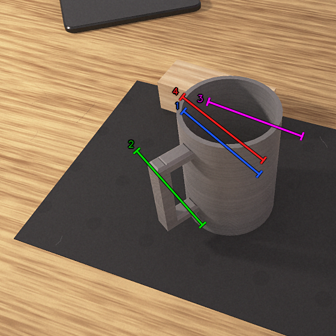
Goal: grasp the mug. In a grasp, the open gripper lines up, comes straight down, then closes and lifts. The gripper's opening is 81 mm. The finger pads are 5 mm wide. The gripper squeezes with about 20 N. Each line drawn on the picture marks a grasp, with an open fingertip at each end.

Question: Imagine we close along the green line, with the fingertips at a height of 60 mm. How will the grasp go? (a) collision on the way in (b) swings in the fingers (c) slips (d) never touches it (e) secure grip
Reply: e
